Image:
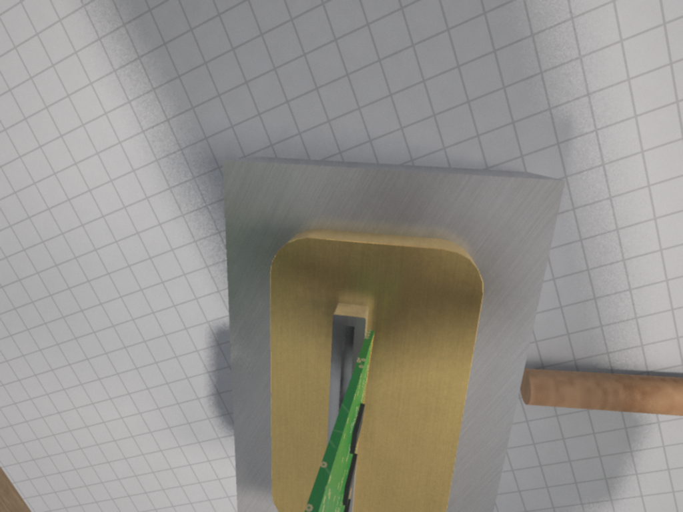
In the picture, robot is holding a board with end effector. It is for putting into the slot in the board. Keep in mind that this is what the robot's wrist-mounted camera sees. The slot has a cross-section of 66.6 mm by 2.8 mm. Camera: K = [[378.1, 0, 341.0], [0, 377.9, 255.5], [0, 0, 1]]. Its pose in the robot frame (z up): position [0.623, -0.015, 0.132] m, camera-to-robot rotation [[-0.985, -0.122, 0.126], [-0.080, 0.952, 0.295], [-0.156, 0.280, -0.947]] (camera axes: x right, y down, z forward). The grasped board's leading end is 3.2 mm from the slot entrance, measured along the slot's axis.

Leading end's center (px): [355, 440]
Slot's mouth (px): [342, 436]
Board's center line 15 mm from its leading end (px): [342, 489]
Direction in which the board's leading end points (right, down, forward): [0.23, -0.28, 0.93]
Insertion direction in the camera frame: [0.16, -0.28, 0.95]
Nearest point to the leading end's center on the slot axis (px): [340, 445]
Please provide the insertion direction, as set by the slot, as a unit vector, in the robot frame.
[0.00, 0.00, -1.00]
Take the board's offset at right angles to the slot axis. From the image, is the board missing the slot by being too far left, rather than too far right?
No
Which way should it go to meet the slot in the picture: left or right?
Left
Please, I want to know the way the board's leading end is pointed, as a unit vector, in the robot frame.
[-0.07, -0.01, -1.00]
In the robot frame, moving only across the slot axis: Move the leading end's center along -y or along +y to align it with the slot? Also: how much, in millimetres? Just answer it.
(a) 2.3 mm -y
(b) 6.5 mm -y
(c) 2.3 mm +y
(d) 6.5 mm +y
c
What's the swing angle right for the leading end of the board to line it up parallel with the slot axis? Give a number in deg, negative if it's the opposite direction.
-4
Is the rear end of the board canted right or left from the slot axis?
Left
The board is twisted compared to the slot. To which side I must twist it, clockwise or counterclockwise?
Counterclockwise
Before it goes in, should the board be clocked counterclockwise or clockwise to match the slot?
counterclockwise
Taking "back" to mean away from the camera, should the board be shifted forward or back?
back
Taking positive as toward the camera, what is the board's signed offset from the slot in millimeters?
+2.5 mm
